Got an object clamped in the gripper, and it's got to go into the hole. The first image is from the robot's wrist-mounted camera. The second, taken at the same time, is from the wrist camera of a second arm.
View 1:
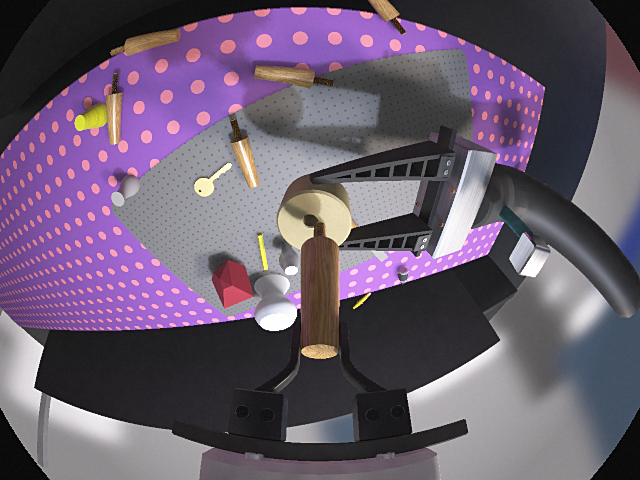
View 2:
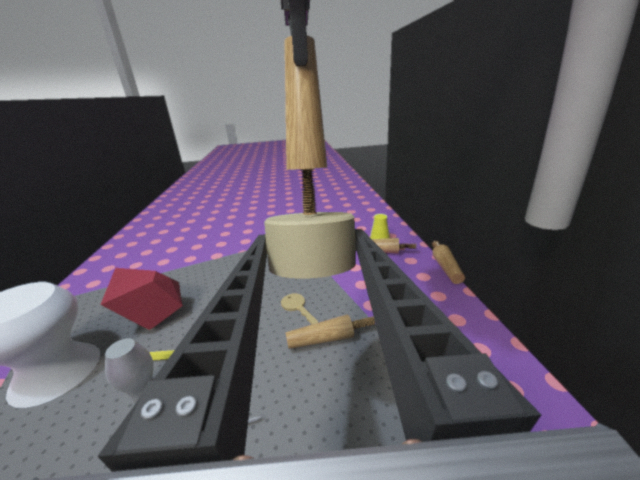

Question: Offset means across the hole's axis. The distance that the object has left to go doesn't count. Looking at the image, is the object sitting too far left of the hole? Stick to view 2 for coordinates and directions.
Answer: Yes
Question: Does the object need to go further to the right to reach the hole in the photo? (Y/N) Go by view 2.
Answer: Y
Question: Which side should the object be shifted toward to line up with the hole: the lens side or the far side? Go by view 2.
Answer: the far side
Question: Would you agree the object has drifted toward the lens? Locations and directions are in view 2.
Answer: Yes
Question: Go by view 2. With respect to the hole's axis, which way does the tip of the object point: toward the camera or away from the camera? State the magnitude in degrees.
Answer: 3° away
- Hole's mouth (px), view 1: (309, 221)
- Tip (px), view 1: (320, 226)
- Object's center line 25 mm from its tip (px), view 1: (320, 253)
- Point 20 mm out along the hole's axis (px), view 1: (306, 240)
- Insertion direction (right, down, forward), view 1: [0.06, -0.62, 0.78]
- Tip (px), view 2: (309, 213)
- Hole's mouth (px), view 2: (314, 215)
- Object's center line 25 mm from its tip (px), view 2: (306, 165)
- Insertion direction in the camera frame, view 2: [0.05, 0.98, 0.17]
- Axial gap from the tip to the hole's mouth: 2 mm
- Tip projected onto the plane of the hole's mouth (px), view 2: (309, 216)
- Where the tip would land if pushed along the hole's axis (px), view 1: (320, 225)
